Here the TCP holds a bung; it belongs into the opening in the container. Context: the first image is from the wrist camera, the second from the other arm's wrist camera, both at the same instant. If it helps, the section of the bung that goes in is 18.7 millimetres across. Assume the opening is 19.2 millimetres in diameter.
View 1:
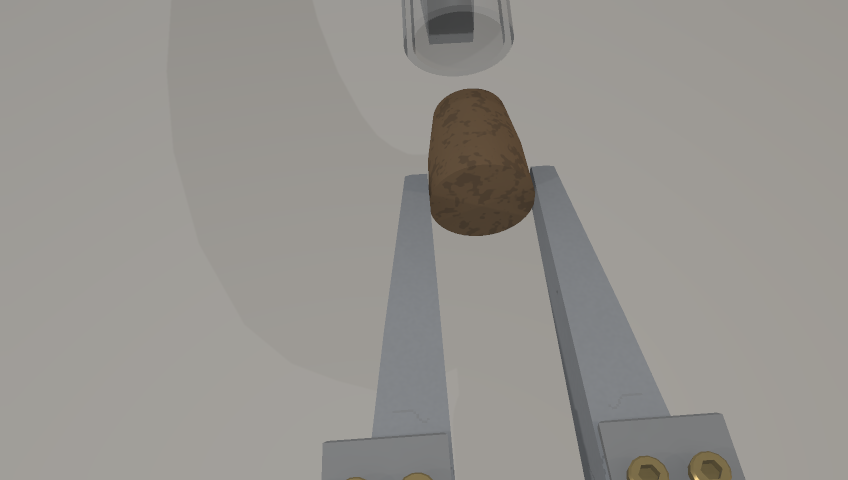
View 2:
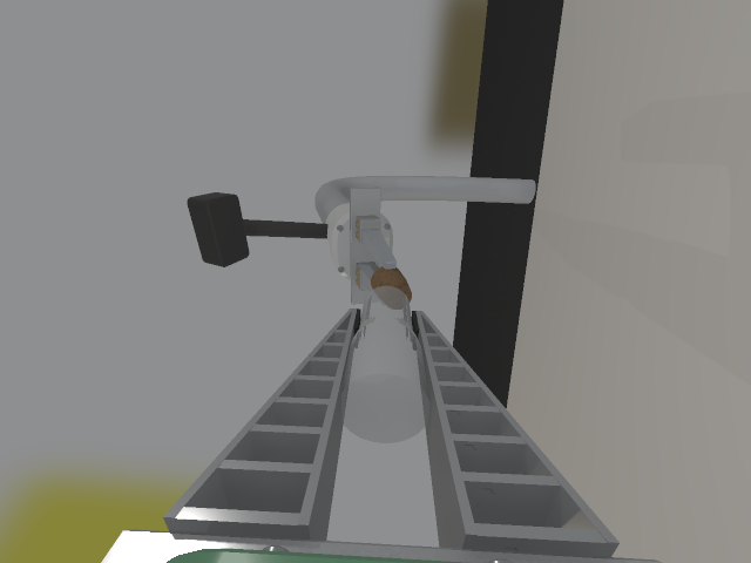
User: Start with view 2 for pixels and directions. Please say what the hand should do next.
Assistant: Swing the bung's tail end 16° to the right, pivoting on its leading end. Shift the bung 6.3 mm to the left and 1.8 mm nearer to the camera. Then slide it straight in.
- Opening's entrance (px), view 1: (458, 43)
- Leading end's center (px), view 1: (469, 117)
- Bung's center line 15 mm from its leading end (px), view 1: (477, 168)
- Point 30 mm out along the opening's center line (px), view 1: (469, 170)
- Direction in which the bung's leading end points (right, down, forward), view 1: [-0.06, -0.77, 0.63]
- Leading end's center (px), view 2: (398, 297)
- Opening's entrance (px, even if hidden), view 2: (386, 306)
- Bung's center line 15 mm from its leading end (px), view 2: (390, 286)
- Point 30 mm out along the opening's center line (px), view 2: (387, 282)
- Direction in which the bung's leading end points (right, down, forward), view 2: [0.23, 0.39, -0.89]
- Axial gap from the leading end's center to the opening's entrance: 14.0 mm
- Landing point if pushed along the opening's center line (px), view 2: (399, 309)
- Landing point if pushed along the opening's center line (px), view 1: (464, 62)
